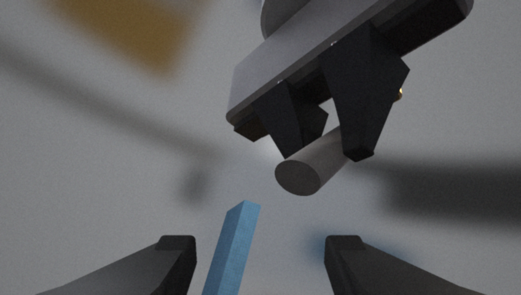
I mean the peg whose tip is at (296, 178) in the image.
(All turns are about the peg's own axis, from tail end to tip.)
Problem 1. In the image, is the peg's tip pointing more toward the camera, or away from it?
Toward

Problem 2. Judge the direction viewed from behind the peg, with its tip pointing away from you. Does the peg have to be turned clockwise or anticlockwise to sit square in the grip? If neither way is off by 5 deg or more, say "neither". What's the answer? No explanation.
Clockwise

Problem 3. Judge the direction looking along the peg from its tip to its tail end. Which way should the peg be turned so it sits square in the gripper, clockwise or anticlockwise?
Anticlockwise

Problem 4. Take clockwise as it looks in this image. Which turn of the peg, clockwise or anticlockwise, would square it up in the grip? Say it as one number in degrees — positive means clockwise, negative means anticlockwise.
-31

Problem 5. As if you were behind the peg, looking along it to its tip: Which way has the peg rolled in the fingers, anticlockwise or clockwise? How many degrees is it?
Anticlockwise, 31 deg
